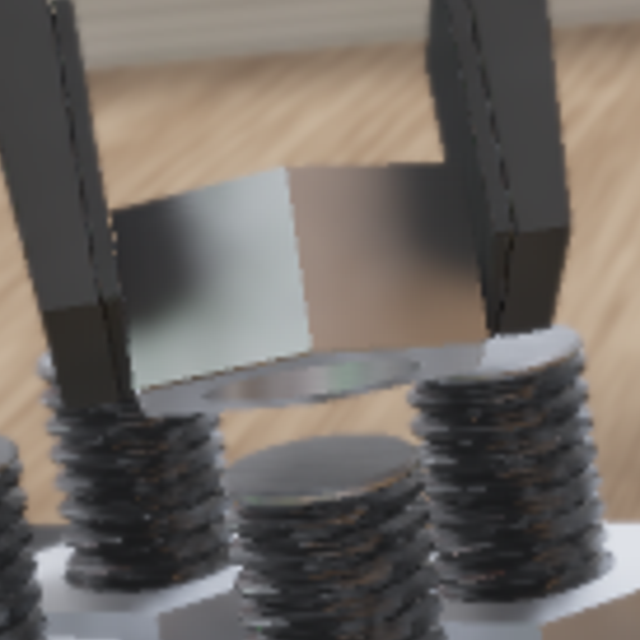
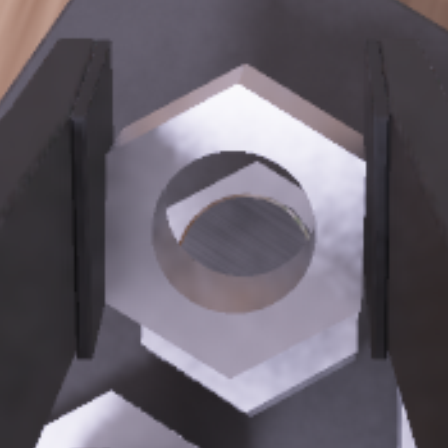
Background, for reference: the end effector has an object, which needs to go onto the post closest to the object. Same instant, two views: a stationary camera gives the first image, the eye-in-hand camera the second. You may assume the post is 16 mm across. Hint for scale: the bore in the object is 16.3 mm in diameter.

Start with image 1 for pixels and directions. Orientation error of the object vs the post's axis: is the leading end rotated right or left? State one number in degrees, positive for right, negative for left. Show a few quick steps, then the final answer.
Leading end at x=313, y=381
10 mm back along its center line: x=294, y=250
If it were straight, that would be at x=295, y=251
The difference has a component of 0.5 px left
At about 13.58 px/mm, that's 0.5 / 13.58 = 0.0 mm
Its top leans asin(0.0 / 10) = 0° that way
So: 0
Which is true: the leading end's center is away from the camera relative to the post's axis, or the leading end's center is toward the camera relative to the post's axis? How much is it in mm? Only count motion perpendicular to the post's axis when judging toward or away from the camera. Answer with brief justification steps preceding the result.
Leading end at x=313, y=381, post at x=319, y=461
Gap along the axis ≈ 7.8 mm
Pushed straight on, it lands at x=327, y=480
Its miss has a component of 20.4 px toward the camera
Scale that way ≈ 3.66 px/mm
Offset = 20.4 / 3.66 = 5.6 mm
So: 5.6 mm toward
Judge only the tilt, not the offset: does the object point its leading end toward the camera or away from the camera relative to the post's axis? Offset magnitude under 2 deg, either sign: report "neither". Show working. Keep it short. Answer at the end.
If it were straight, the object would be seen about 75° from end-on
It's seen about 97° from end-on
Its top leans 97 - 75 = 22° away from the camera, so its leading end points toward the camera
So: toward
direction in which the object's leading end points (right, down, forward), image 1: [0.15, 0.97, -0.16]
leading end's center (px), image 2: x=241, y=200
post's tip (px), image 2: x=245, y=263
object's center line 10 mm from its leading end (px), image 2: x=236, y=223
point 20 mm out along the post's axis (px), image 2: x=236, y=238
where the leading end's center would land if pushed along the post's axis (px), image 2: x=244, y=211
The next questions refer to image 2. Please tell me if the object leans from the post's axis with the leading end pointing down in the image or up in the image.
up
